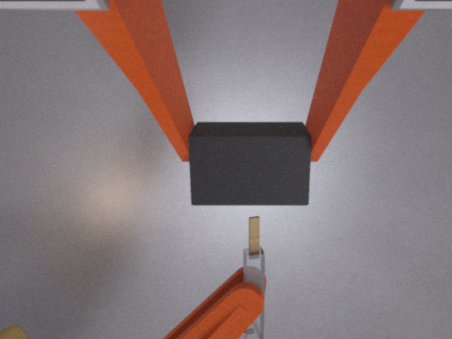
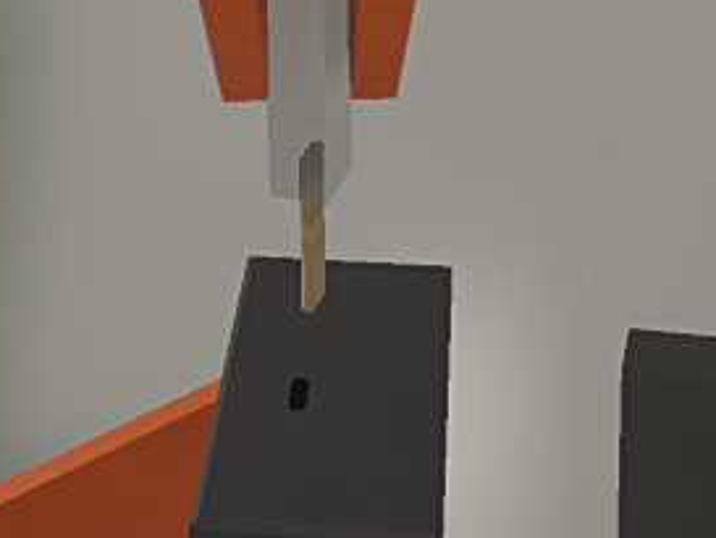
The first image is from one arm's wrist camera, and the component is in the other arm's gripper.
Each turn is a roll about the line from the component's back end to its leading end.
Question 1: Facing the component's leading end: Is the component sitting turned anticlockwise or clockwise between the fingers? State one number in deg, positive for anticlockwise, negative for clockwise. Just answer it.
+21
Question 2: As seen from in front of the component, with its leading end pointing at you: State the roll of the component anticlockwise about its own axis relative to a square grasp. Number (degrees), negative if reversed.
+21
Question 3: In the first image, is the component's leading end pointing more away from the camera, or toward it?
Toward
